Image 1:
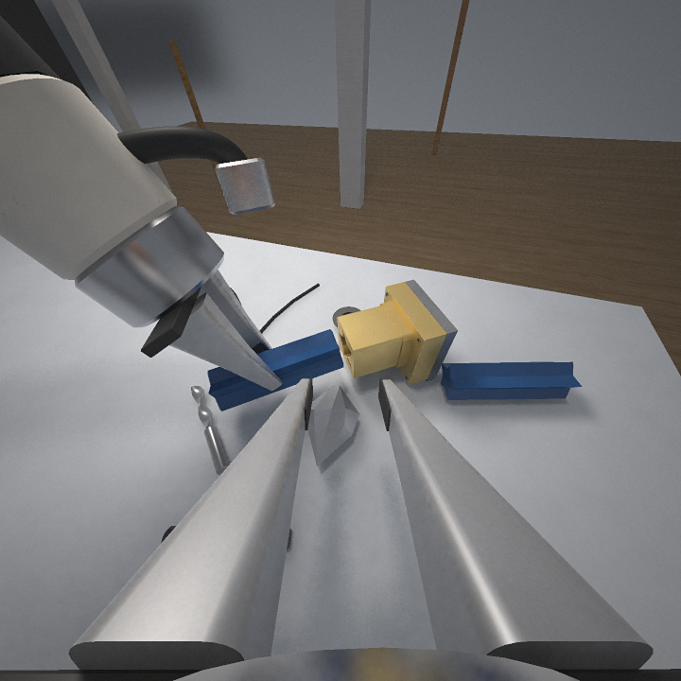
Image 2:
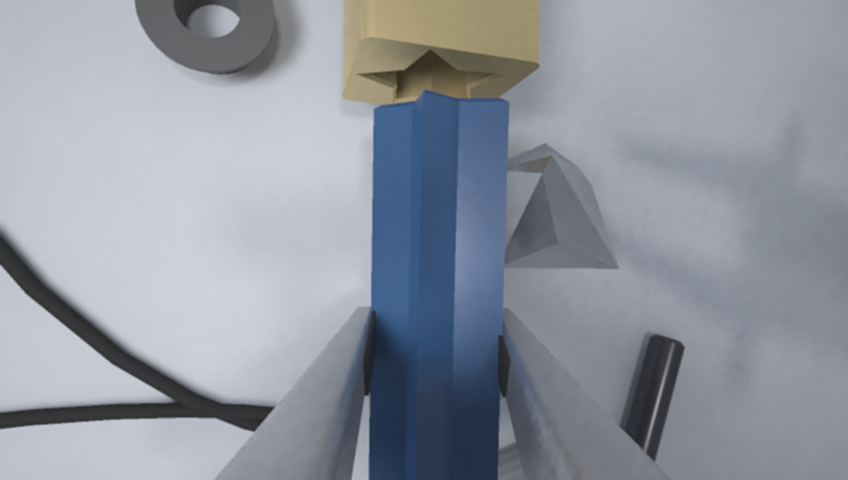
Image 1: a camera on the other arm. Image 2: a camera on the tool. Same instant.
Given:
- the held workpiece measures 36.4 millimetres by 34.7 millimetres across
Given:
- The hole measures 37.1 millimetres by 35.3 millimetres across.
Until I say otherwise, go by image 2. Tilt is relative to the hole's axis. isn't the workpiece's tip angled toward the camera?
yes
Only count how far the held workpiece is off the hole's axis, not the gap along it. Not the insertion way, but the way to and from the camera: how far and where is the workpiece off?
5 mm too close to the camera
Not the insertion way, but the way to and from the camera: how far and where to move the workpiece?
5 mm farther from the camera
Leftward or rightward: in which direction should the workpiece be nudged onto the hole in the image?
Leftward
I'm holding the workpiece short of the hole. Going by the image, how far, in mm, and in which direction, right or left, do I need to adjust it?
4 mm, left
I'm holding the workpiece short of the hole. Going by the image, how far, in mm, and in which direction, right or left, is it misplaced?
4 mm, right
